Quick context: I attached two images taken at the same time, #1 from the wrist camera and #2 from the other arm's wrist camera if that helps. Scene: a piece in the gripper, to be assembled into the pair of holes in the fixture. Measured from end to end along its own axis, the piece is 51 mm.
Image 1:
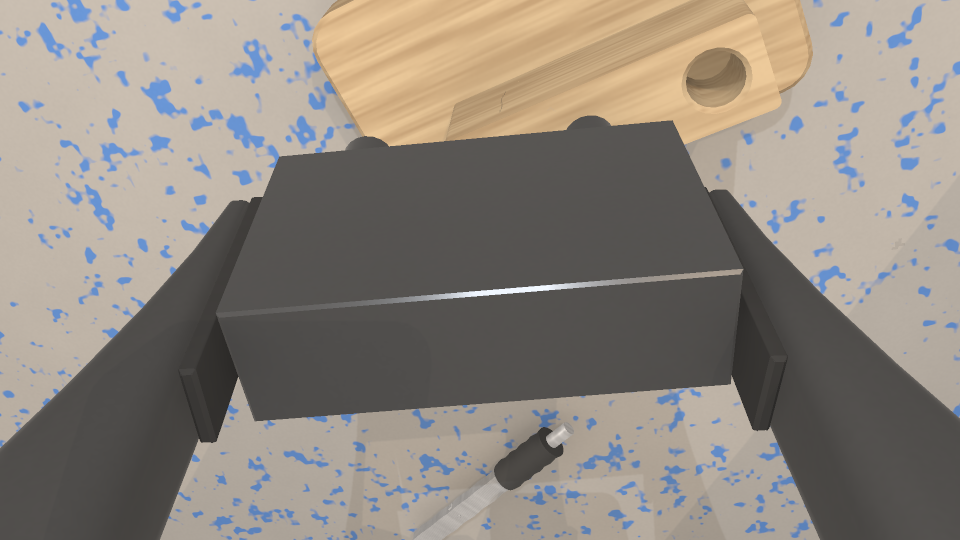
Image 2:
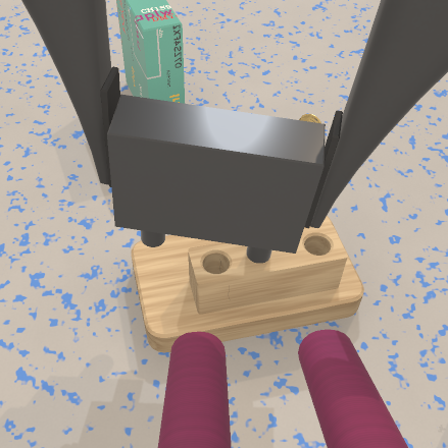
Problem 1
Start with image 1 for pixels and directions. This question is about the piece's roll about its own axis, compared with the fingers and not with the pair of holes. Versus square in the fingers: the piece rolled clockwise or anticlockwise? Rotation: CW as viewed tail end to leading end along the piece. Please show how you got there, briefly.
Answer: Across its leading end, its midline runs from (345, 159) to (613, 135)
Square in the fingers, that would run from (343, 150) to (612, 144)
So it's rolled about 4° anticlockwise
=> anticlockwise
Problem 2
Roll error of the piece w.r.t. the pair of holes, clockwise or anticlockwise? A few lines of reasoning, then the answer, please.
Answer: Across its leading end, its midline runs from (345, 159) to (613, 135)
Matched to the pair of holes, that would run from (362, 199) to (604, 91)
So it's rolled about 21° clockwise
=> clockwise
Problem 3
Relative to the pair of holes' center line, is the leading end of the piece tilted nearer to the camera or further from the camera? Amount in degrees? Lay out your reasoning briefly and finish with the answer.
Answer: If it were straight, the piece would be seen about 25° from end-on
It's seen about 27° from end-on
Its tail end leans 27 - 25 = 2° further from the camera, so its leading end points nearer to the camera
=> nearer, 2°
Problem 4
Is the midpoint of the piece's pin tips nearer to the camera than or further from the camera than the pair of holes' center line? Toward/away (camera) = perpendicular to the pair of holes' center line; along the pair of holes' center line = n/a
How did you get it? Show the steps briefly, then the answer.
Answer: Image 1: leading end at (478, 147), pair of holes at (607, 125)
Image 2: leading end at (205, 246), pair of holes at (267, 252)
Let g be the gap along the axis, d the offset away from image 1's camera, and s the offset to the right in image 1
s ≈ -21.1 mm
In image 1 it looks -0.2 mm out along the axis: 0.4 g + 0.9 d + 0.18 s = -0.2
In image 2 it looks -0.4 mm out along the axis: 0.66 g - 0.75 d - 0.03 s = -0.4
Solving: g = 2.0 mm, d = 3.1 mm
=> further
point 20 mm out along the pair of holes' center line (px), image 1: (615, 182)
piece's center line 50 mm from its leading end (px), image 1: (482, 344)
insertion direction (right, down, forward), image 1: [0.07, -0.55, 0.83]
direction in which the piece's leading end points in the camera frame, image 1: [-0.01, -0.58, 0.82]
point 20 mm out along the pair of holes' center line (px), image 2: (272, 211)
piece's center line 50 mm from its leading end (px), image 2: (218, 132)
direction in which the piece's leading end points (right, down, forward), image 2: [-0.07, 0.56, 0.83]
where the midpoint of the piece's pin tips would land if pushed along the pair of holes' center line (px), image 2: (205, 250)
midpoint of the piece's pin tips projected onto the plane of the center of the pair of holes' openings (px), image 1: (479, 142)
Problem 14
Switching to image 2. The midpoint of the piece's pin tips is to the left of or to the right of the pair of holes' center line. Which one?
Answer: left
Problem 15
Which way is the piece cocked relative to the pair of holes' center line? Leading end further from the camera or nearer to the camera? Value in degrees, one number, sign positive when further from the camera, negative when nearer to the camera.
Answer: 3
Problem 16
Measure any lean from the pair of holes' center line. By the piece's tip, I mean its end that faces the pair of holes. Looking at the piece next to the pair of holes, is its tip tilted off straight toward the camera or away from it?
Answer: Its tip is tilted off away from the camera.
